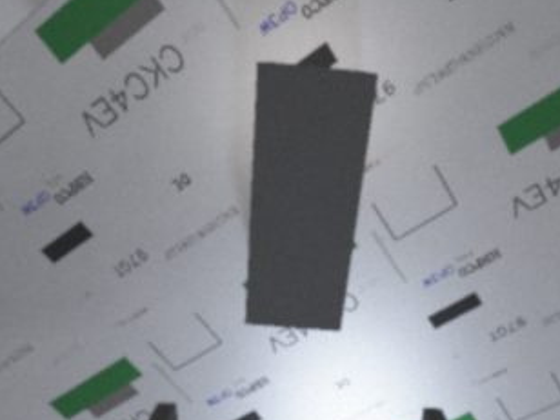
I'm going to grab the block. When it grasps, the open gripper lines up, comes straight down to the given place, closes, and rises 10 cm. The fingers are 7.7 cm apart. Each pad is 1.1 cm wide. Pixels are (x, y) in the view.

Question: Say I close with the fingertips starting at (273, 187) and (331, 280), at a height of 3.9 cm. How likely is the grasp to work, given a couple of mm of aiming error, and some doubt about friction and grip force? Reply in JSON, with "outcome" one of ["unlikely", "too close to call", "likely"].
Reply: {"outcome": "unlikely"}
